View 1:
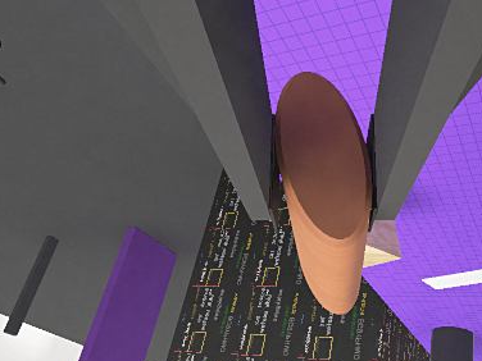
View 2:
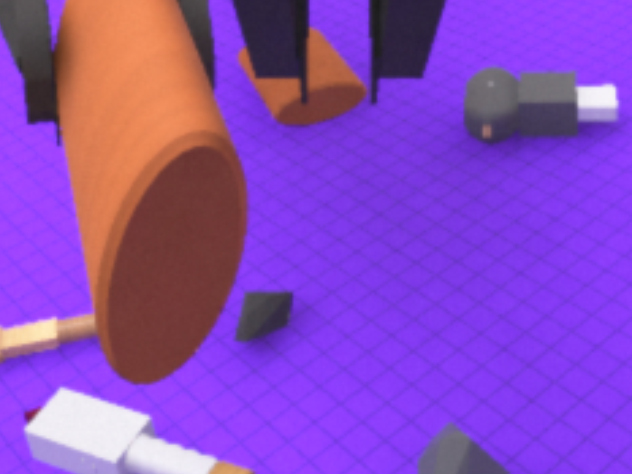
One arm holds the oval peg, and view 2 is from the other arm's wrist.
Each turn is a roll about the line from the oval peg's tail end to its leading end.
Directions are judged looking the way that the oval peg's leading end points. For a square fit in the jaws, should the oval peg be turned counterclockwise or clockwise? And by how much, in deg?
11.7° clockwise

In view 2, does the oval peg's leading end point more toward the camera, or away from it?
Toward

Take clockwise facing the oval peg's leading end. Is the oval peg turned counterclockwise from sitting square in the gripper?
No
